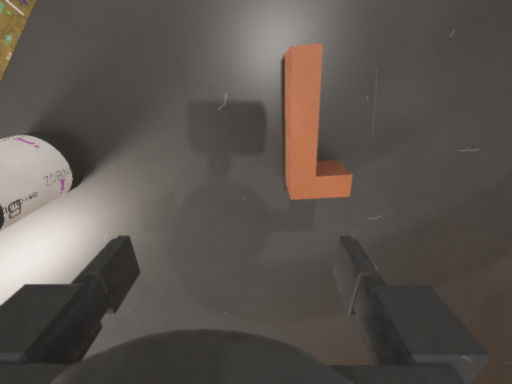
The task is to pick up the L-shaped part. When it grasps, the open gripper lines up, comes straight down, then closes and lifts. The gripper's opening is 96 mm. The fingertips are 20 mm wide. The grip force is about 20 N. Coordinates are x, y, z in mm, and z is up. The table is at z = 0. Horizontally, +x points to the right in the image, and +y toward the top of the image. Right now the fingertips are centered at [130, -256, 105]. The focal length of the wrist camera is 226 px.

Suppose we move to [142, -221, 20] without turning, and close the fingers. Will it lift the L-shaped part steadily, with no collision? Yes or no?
Yes

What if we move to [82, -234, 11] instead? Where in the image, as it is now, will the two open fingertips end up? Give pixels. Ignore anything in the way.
[126, 154] and [244, 154]

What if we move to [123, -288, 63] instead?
[165, 248] and [300, 249]

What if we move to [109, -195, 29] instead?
[138, 105] and [281, 105]

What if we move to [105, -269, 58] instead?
[136, 222] and [274, 222]
